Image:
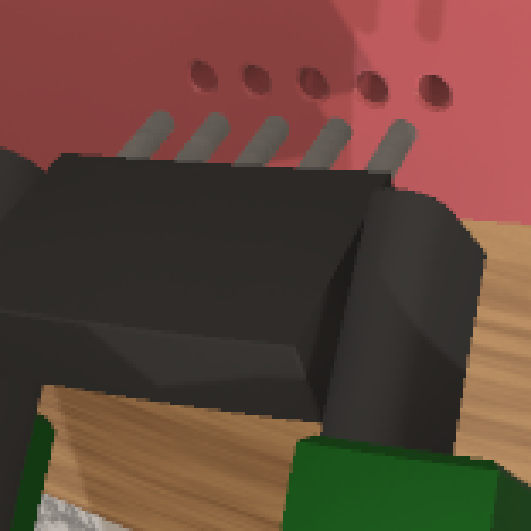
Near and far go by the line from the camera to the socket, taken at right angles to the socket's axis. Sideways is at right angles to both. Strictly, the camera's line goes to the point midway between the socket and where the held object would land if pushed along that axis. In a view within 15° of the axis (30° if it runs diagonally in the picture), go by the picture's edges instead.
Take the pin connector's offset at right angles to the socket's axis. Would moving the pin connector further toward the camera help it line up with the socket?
Yes

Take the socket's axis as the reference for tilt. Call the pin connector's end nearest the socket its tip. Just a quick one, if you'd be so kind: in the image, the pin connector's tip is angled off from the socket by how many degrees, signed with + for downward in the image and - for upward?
-3°

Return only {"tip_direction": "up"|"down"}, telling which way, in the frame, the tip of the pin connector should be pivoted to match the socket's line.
{"tip_direction": "down"}

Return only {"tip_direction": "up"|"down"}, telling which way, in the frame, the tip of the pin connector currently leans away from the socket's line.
{"tip_direction": "up"}

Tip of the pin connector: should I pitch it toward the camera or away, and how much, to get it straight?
Toward, 2°

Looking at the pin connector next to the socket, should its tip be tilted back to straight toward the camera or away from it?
Its tip should be tilted back toward the camera.

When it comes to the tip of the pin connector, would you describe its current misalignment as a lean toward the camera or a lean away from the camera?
Away
